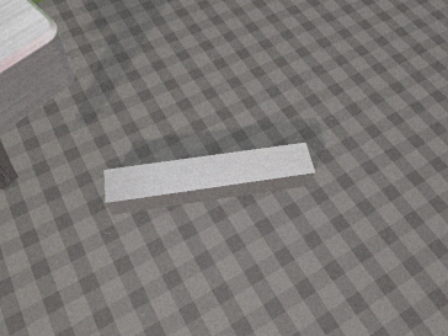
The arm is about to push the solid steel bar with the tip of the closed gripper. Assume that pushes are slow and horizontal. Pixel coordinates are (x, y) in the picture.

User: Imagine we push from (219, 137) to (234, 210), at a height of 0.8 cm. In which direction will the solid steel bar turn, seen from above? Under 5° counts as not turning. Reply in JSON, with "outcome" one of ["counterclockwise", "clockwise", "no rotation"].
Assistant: {"outcome": "clockwise"}
